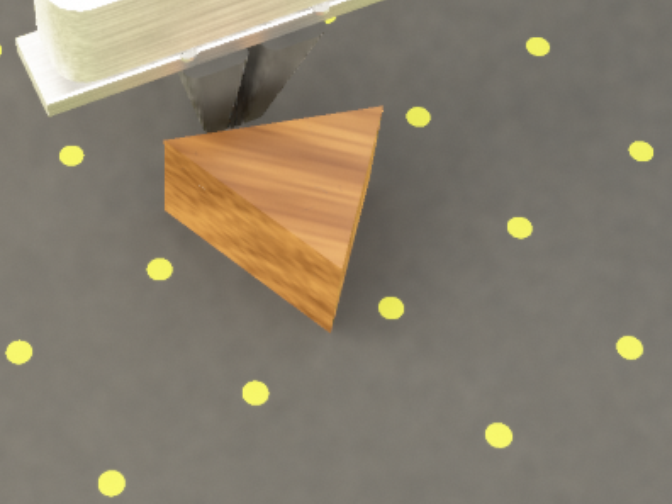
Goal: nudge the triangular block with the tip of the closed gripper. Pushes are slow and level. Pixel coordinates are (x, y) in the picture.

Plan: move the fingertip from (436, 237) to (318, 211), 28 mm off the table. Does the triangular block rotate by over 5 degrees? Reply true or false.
true

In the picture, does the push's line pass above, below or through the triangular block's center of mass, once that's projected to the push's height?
Below it

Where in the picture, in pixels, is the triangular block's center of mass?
(291, 205)
